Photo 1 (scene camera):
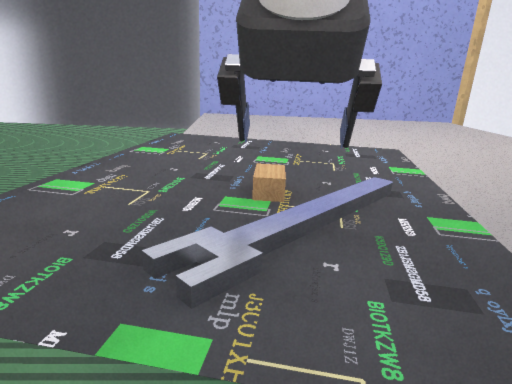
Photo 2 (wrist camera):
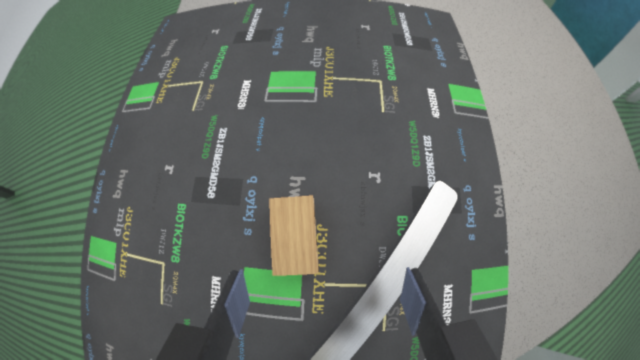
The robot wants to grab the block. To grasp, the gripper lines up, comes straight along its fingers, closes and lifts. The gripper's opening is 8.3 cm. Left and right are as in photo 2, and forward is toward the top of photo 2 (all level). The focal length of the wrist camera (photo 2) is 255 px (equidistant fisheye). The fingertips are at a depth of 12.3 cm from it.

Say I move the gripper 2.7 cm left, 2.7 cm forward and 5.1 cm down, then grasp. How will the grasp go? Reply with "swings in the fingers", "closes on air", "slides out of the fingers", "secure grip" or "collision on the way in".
secure grip

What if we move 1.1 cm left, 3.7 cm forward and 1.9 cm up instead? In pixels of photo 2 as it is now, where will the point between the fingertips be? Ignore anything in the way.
(299, 212)

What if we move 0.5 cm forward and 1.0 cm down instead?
(324, 277)

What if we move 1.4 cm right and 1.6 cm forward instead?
(351, 257)

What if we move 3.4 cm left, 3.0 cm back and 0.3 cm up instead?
(259, 341)

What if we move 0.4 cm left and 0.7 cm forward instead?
(317, 274)

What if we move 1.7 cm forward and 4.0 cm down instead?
(324, 256)
